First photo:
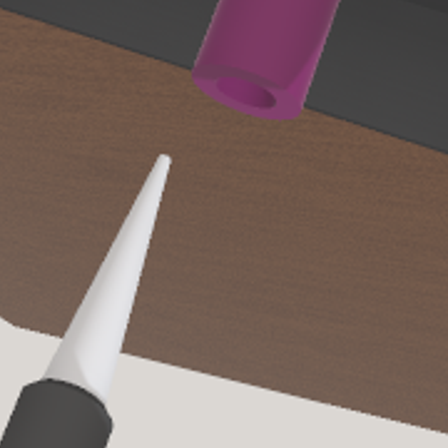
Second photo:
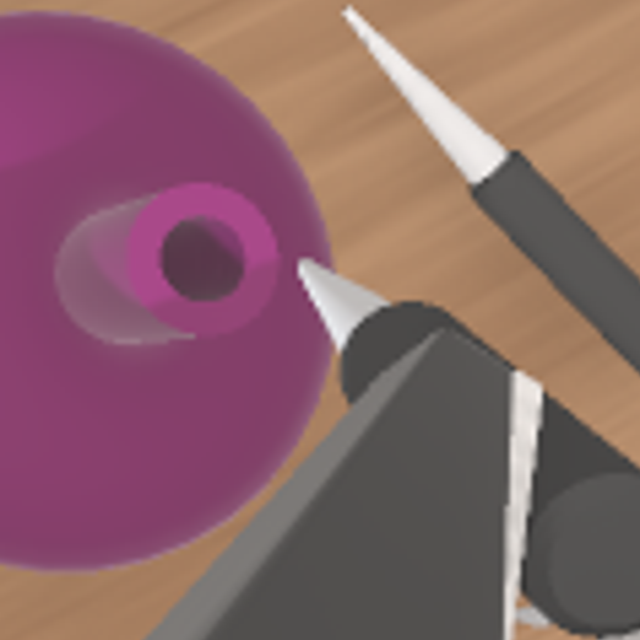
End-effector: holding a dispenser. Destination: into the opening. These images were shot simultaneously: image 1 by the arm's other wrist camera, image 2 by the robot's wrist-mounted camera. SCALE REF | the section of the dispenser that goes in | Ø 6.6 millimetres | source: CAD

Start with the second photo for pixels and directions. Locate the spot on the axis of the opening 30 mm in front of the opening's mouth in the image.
[310, 234]
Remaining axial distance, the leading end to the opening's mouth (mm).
10.3 mm
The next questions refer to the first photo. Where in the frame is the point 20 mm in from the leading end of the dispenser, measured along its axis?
[102, 318]
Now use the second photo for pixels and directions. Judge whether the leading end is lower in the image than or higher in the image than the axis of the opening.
Lower
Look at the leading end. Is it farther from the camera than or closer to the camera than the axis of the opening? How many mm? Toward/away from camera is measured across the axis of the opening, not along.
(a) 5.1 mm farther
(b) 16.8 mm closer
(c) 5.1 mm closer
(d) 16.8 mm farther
a
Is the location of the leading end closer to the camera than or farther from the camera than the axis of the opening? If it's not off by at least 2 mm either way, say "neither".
Farther
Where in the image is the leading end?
[305, 267]
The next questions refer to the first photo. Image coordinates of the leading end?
[164, 158]
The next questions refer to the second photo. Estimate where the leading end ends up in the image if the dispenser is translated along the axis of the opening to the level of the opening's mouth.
[269, 274]
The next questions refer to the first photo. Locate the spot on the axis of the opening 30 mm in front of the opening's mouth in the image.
[148, 355]
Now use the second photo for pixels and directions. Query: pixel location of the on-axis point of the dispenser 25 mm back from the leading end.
[388, 348]
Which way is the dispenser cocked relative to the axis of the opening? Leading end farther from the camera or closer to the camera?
Farther
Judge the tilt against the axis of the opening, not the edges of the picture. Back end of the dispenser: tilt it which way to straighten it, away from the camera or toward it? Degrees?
Away from the camera, 7°
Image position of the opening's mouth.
[202, 259]
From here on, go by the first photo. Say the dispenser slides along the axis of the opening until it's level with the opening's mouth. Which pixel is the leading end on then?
[197, 74]
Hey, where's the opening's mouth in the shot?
[245, 92]
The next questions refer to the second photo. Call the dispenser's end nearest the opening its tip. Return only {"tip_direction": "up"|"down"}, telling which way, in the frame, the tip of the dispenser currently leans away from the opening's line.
{"tip_direction": "up"}
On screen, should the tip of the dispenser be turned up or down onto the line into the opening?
down
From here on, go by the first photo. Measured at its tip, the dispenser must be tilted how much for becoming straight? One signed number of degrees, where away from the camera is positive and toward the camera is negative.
-17°
